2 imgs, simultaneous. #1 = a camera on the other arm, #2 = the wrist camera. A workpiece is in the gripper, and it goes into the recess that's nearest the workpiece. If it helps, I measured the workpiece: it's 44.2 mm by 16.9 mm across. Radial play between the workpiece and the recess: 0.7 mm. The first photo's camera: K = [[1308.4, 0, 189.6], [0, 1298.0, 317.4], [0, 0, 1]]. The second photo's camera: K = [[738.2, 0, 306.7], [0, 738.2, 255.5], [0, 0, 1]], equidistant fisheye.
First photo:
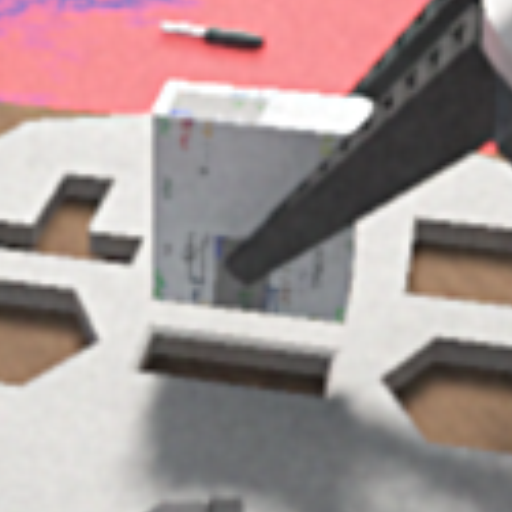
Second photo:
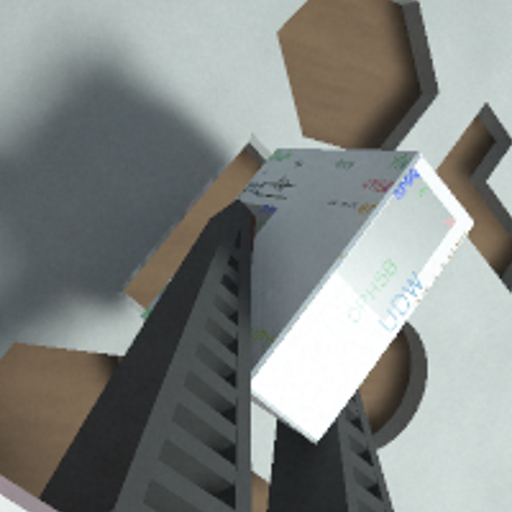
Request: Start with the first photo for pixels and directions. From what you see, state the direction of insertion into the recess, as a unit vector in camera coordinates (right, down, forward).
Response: [-0.02, 0.84, 0.55]
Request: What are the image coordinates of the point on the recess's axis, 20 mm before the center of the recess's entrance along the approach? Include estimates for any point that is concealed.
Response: (239, 289)
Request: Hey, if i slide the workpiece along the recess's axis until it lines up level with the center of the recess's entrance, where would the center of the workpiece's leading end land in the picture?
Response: (248, 368)
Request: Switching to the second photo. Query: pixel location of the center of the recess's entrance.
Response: (216, 240)
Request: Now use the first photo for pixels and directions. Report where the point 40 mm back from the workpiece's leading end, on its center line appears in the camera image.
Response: (261, 136)
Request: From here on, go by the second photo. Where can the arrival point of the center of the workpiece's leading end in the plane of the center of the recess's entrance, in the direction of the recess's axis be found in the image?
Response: (197, 244)
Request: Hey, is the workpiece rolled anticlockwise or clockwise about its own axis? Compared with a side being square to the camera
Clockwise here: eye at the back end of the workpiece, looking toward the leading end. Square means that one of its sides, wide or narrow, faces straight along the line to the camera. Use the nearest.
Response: Clockwise
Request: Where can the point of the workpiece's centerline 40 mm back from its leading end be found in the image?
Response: (344, 290)
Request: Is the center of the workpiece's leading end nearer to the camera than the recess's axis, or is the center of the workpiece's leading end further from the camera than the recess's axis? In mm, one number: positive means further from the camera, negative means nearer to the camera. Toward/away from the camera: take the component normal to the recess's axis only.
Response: -4.2
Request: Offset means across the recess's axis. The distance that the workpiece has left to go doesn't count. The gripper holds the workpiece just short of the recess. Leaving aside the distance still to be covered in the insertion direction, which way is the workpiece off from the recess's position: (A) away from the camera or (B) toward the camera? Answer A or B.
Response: B
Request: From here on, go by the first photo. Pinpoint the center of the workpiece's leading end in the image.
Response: (252, 294)
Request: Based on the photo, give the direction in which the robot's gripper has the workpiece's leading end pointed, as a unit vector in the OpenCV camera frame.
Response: [-0.02, 0.84, 0.55]
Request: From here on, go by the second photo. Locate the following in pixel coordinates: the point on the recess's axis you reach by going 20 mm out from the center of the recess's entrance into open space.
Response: (254, 251)
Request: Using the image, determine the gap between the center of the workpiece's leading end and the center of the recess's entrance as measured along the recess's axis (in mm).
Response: 20.9 mm
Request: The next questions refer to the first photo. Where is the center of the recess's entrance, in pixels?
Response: (235, 359)
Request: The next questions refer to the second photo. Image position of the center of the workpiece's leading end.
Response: (236, 256)
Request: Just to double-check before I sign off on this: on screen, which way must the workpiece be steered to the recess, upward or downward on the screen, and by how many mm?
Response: Upward, 2.1 mm
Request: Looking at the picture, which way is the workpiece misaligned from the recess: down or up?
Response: Down
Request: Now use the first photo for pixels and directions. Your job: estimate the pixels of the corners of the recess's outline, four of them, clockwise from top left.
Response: (151, 327), (334, 351), (325, 394), (134, 368)
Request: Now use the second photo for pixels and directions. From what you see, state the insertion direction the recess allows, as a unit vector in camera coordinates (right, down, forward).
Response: [-0.51, -0.13, 0.85]
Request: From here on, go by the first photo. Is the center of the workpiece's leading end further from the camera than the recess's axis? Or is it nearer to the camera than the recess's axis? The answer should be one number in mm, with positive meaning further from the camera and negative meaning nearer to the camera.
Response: -3.5
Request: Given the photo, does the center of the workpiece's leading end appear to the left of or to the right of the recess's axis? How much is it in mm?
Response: Right, 3.2 mm
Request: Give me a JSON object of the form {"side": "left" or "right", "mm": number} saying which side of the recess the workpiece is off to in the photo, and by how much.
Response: {"side": "right", "mm": 3.2}
